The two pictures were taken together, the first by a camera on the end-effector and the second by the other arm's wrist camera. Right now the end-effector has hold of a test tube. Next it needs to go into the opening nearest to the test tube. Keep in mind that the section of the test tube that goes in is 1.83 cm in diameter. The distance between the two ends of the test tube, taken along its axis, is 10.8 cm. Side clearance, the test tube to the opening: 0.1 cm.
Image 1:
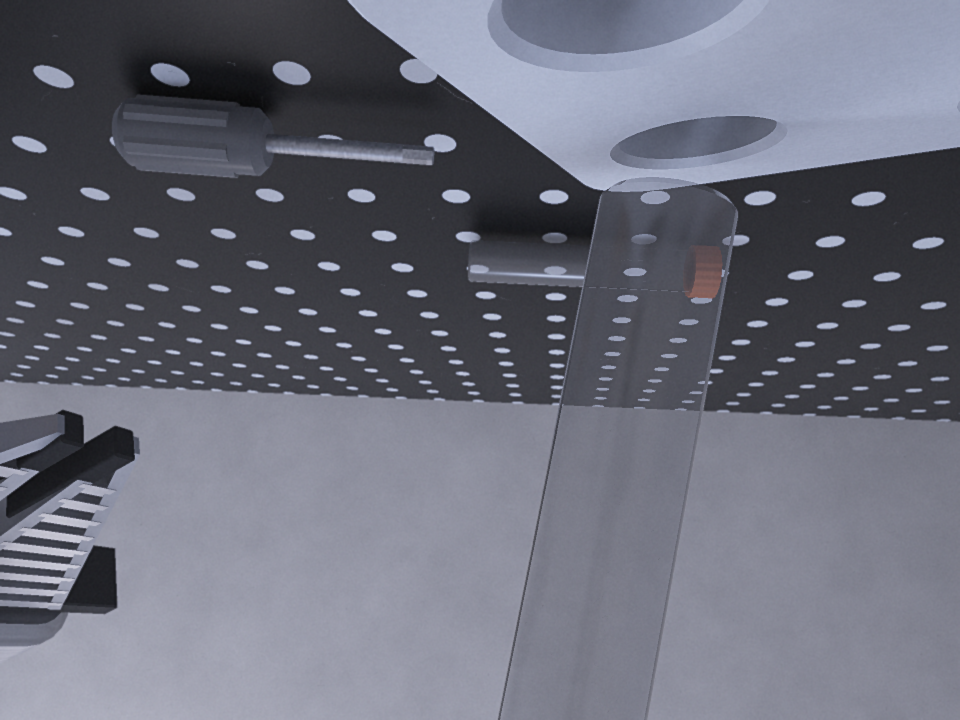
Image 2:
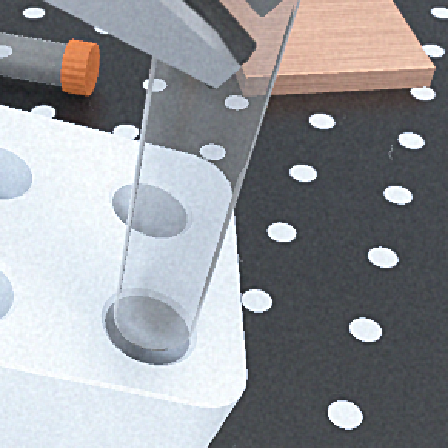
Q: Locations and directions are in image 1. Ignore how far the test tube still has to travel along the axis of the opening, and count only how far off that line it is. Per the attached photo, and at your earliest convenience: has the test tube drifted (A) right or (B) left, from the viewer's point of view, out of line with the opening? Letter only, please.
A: B
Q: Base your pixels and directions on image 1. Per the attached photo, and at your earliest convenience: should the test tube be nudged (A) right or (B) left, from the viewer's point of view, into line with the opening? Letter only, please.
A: A
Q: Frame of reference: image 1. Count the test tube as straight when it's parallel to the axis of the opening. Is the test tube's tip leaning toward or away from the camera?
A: It's leaning away from the camera.
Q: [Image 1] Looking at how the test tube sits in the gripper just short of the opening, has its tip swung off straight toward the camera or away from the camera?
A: Its tip has swung 9° away from the camera.
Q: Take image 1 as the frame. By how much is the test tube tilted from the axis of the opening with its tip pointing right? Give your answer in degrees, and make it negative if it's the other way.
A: 12
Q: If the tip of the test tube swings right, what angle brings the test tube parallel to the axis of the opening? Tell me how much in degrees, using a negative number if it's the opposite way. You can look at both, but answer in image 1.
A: -12
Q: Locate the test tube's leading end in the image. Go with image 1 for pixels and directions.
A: (668, 201)
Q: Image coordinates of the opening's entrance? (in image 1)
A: (695, 145)
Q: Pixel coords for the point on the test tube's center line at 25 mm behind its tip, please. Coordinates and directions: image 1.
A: (634, 382)
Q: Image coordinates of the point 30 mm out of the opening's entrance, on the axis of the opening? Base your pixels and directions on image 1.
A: (706, 368)
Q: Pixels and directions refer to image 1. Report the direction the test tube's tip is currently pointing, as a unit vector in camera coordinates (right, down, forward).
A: [0.20, -0.97, 0.09]
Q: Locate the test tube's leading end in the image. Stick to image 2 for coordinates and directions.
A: (155, 316)
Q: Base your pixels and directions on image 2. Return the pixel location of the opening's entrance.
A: (149, 325)
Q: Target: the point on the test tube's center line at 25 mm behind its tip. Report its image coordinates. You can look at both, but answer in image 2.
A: (171, 249)
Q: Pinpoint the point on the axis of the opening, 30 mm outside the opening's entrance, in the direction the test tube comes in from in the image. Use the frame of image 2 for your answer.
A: (194, 230)
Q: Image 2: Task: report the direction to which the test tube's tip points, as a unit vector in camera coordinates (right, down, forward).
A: [-0.09, 0.50, 0.86]
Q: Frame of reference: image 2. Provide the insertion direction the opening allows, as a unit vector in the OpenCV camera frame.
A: [-0.28, 0.63, 0.73]
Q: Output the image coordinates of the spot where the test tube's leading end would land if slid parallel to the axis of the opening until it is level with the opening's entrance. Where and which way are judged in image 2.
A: (145, 337)
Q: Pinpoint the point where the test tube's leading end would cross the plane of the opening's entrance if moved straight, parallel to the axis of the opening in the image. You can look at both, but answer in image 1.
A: (666, 148)
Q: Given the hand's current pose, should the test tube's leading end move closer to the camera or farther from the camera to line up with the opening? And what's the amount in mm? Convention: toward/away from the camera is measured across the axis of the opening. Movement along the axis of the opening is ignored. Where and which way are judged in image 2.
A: 3.9 mm farther
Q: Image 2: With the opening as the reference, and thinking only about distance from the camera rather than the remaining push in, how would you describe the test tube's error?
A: Closer to the camera than the target
